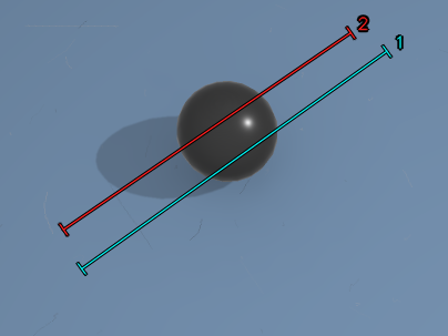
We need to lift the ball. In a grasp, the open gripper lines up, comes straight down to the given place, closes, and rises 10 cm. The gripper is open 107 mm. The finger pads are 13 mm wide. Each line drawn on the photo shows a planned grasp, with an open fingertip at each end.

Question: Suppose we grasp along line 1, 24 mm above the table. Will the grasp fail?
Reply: Yes.
